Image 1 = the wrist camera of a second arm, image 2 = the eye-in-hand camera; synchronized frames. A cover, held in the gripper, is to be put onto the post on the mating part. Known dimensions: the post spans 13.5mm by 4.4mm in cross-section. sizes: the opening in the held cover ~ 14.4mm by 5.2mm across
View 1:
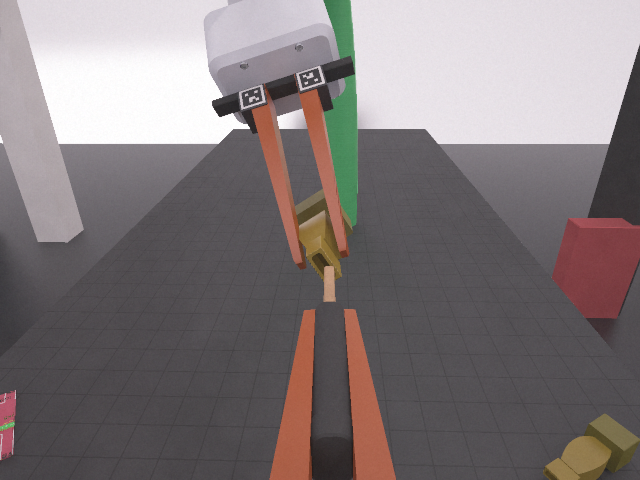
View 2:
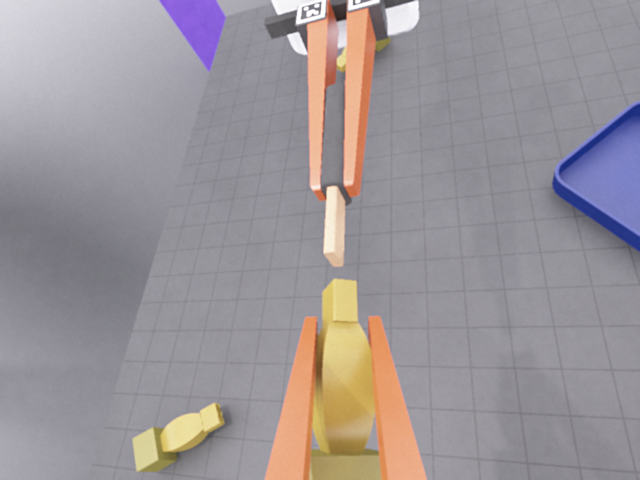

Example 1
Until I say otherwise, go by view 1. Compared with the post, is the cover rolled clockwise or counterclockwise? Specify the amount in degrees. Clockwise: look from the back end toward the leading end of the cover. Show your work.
Across its leading end, its midline runs from (316, 271) to (331, 262)
Matched to the post, that would run from (314, 267) to (333, 266)
So it's rolled about 32° clockwise
Answer: 32° clockwise
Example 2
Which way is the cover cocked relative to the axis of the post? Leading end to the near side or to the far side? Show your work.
Leading end at (323, 266)
50 mm back along its center line: (322, 228)
If it were straight, that would be at (324, 221)
The difference has a component of 6.9 px to the far side
At about 1.6 px/mm, that's 6.9 / 1.6 = 4.3 mm
Its back end leans asin(4.3 / 50) = 5° that way, so its leading end points to the near side
Answer: near side
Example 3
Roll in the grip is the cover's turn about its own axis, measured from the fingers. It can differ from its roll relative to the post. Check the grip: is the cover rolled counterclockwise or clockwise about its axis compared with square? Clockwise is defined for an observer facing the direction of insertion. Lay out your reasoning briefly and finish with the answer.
Across its leading end, its midline runs from (316, 271) to (331, 262)
Square in the fingers, that would run from (314, 269) to (332, 264)
So it's rolled about 16° clockwise
Answer: clockwise
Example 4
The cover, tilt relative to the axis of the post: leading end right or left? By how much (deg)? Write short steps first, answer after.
Leading end at (323, 266)
50 mm back along its center line: (322, 228)
If it were straight, that would be at (324, 221)
The difference has a component of 1.8 px left
At about 1.77 px/mm, that's 1.8 / 1.77 = 1.0 mm
Its back end leans asin(1.0 / 50) = 1° that way, so its leading end points right
Answer: 1° right
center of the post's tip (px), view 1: (329, 279)
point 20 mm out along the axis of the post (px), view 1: (328, 257)
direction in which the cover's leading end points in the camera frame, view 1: [0.02, 0.35, -0.94]
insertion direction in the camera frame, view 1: [0.00, 0.43, -0.90]
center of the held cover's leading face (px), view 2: (338, 286)
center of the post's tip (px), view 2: (333, 259)
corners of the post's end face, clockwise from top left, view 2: (323, 252), (334, 251), (344, 266), (333, 266)
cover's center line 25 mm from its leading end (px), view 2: (339, 355)
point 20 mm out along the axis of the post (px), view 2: (331, 310)
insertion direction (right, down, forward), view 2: [0.05, -0.88, 0.47]
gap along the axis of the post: 11.1 mm
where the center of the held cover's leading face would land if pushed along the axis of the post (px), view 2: (339, 259)
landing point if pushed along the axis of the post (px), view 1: (323, 279)
